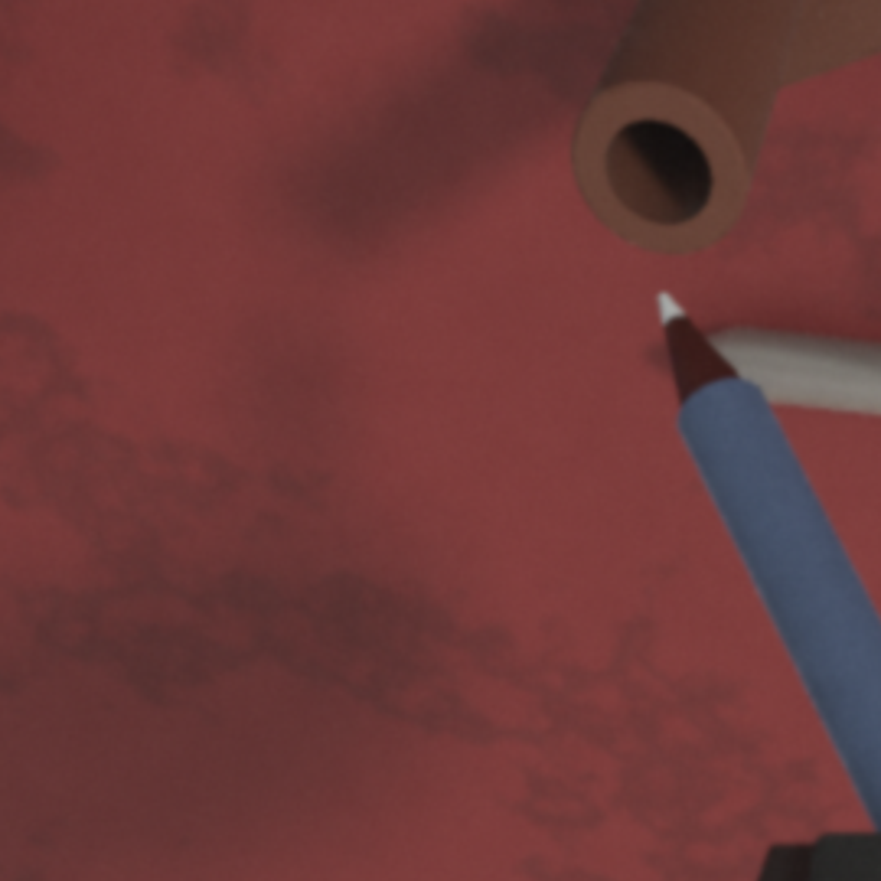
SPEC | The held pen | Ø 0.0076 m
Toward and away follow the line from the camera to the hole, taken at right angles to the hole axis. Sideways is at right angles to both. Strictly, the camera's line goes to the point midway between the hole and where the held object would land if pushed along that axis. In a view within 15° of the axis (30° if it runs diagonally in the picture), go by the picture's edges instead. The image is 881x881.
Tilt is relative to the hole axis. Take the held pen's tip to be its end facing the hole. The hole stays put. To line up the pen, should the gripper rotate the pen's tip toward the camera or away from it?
Rotate the tip 6° away from the camera.

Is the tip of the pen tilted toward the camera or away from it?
toward

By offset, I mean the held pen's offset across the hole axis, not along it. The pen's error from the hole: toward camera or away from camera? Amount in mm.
Away from camera, 5 mm.

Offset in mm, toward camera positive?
-5 mm

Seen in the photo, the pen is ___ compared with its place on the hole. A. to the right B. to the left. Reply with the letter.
A

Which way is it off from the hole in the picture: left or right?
Right

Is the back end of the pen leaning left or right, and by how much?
Right, 34°
